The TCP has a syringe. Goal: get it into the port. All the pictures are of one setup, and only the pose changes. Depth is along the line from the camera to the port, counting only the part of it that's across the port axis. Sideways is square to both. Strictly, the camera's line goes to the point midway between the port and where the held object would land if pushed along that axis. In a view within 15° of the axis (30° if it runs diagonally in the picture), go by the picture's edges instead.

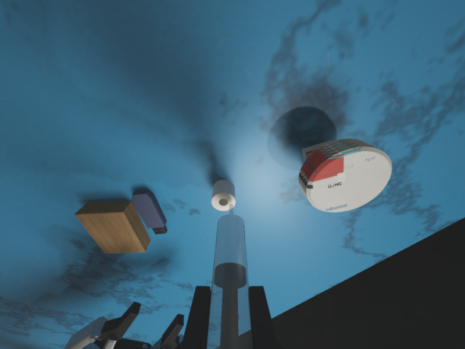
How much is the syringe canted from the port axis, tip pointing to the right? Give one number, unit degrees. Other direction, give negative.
1
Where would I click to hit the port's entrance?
x=223, y=202
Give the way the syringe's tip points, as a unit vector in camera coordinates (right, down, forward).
[0.02, -0.57, 0.82]

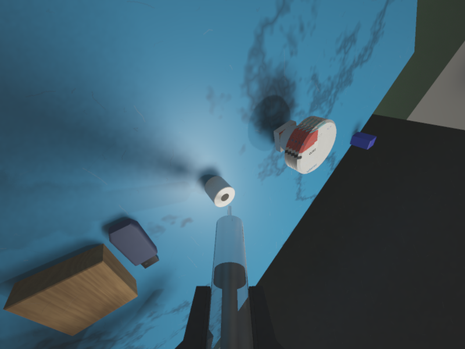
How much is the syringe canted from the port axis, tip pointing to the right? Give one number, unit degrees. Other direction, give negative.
28
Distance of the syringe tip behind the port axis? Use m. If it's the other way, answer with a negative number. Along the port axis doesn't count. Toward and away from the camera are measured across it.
0.0044
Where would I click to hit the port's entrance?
x=225, y=197
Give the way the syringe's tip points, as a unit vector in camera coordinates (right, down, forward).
[0.00, -0.54, 0.84]

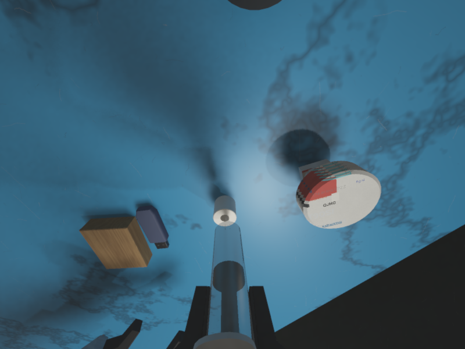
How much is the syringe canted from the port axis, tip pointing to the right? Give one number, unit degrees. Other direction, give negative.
-1
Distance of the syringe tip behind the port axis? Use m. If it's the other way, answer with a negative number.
-0.0021
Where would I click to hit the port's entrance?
x=224, y=218
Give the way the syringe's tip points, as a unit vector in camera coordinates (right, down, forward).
[-0.03, -0.37, 0.93]
